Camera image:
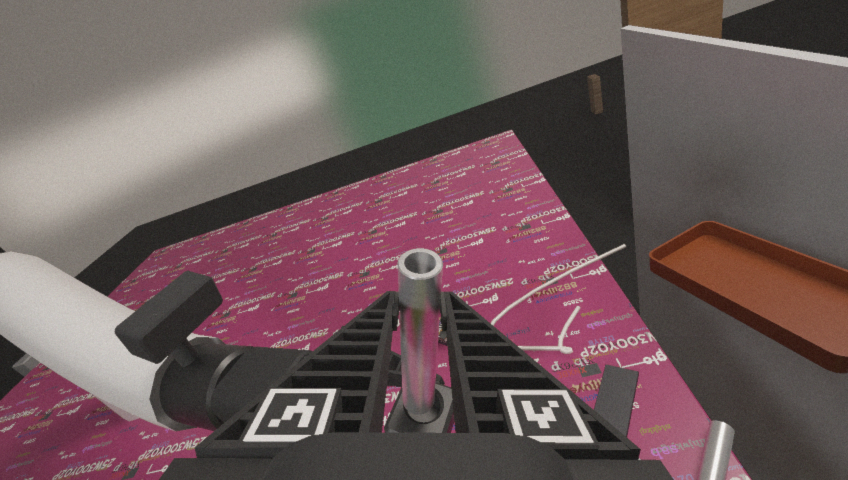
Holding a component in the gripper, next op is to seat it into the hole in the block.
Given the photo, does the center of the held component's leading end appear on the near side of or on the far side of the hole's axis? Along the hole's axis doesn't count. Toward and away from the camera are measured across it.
near side

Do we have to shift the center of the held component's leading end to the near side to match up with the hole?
no

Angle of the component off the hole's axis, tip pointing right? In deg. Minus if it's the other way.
0

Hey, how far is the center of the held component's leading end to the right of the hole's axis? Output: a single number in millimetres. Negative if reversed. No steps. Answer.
-3

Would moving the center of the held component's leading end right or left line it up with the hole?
right

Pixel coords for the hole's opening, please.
(423, 403)

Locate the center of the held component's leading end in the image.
(418, 399)

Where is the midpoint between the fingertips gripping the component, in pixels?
(419, 298)

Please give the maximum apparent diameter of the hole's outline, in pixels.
34 px

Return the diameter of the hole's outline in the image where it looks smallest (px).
33 px

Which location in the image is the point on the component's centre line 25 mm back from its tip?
(418, 373)

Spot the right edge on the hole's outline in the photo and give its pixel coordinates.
(440, 403)

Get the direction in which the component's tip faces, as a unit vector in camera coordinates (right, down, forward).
[-0.02, 0.77, 0.64]

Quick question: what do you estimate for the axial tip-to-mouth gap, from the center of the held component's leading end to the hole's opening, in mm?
11 mm

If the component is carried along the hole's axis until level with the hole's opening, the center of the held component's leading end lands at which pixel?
(418, 408)

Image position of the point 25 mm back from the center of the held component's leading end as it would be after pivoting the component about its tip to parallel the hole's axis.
(418, 373)

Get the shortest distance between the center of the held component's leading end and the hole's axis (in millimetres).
4 mm
